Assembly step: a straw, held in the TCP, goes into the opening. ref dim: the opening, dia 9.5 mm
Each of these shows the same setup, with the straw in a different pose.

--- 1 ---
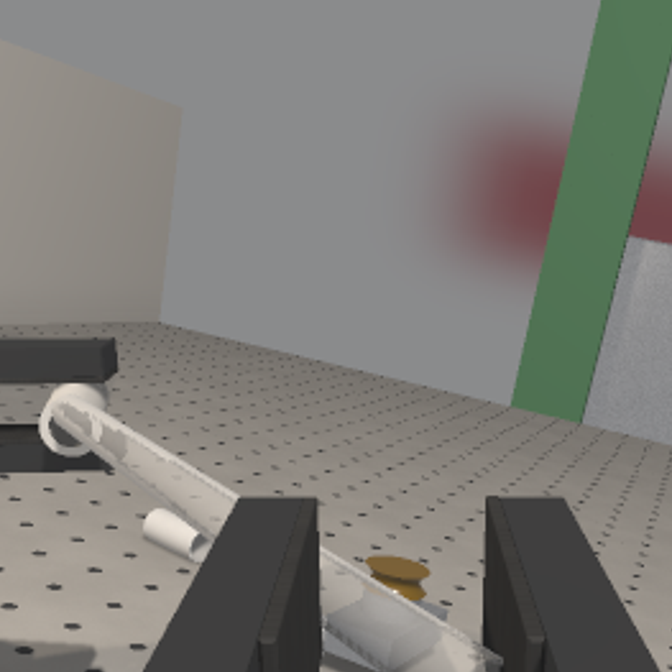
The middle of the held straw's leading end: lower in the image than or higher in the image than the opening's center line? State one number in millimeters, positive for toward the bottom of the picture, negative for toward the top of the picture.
-4

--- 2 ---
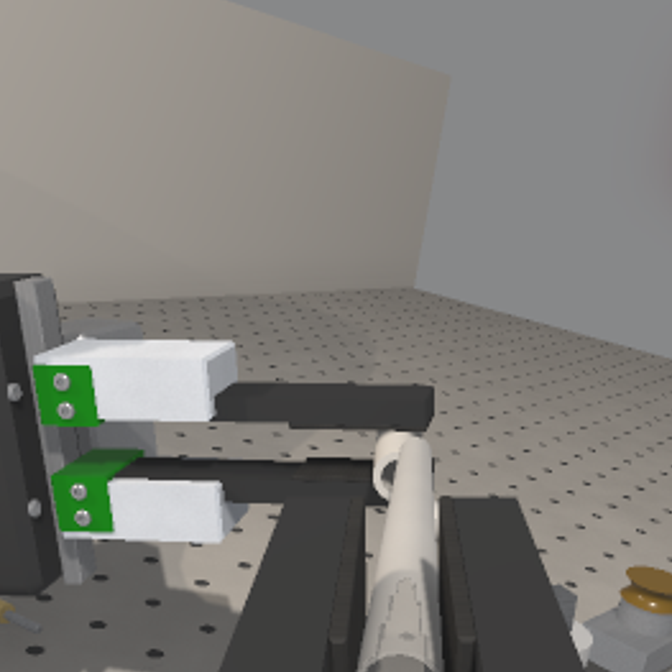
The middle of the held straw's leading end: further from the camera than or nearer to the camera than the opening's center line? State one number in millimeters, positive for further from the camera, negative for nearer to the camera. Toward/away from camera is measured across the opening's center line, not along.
-7

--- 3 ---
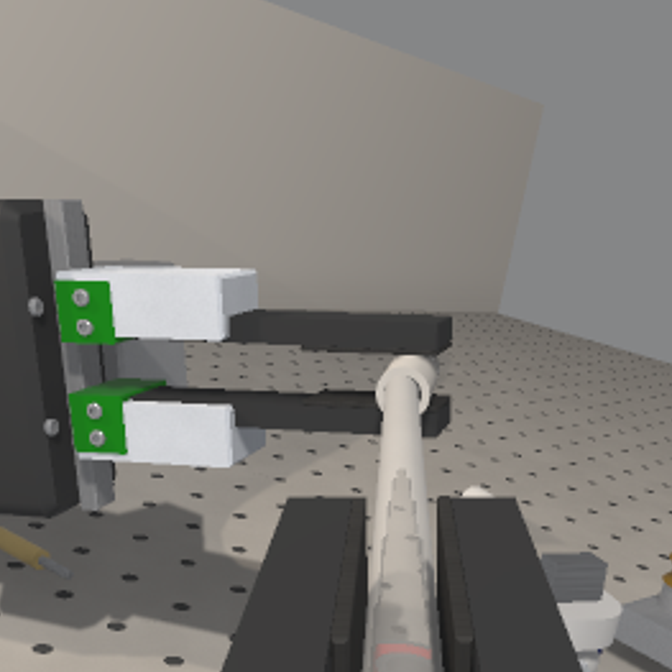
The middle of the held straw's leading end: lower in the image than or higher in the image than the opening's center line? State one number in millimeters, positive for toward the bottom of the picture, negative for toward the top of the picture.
-1

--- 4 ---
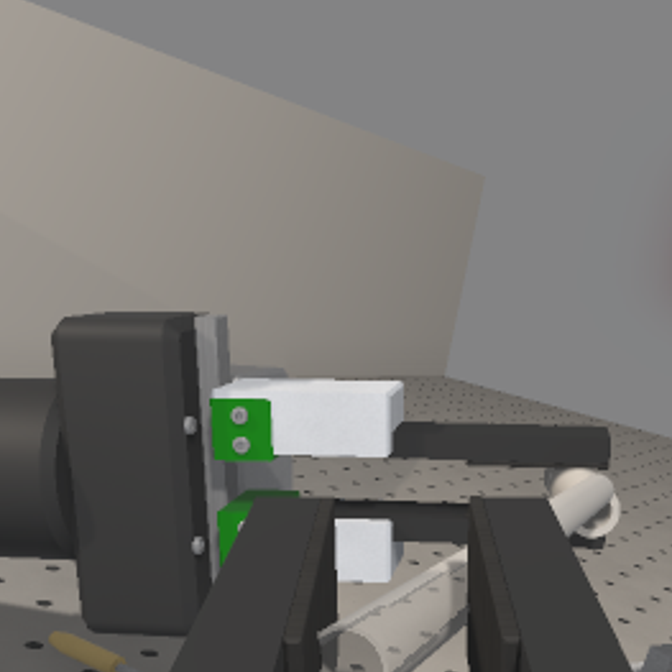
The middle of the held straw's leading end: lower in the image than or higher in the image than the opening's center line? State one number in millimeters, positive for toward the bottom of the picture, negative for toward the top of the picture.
-6

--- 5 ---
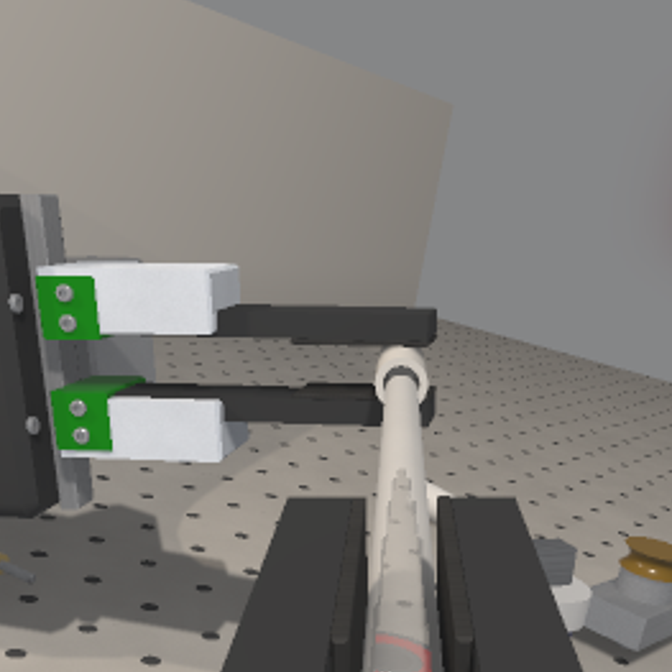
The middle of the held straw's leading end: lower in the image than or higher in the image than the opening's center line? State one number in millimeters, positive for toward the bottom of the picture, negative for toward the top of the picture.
0

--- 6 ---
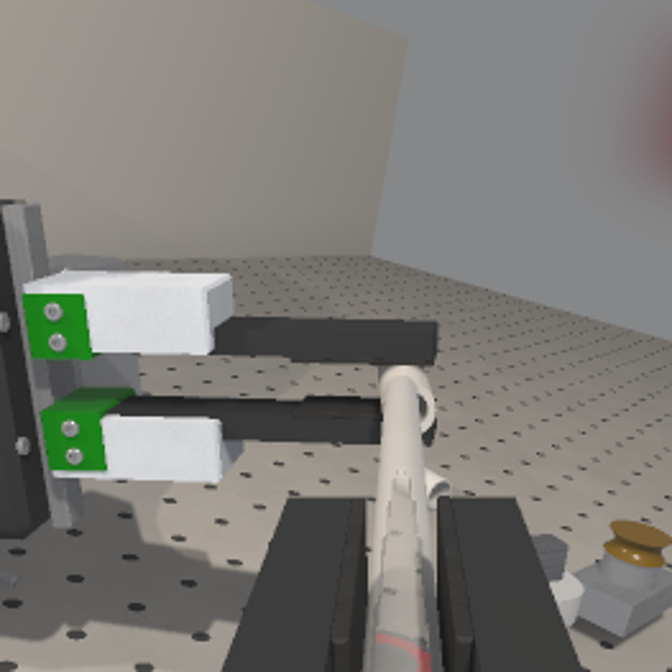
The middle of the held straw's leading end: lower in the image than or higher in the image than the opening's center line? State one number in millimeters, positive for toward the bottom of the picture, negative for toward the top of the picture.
-6
